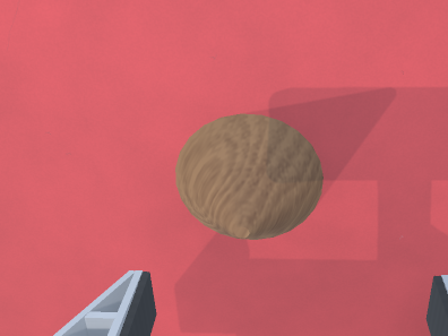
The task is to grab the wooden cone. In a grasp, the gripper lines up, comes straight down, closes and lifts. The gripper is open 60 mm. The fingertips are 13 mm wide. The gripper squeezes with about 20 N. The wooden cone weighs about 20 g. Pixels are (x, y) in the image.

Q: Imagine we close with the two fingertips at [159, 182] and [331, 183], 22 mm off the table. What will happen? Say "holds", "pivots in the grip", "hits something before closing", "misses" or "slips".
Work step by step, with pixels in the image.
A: Way in: clear.
The fingers overlap it by 6 mm from their tips.
They meet a corner or a slope.
That's too steep for friction to hold.
Answer: slips
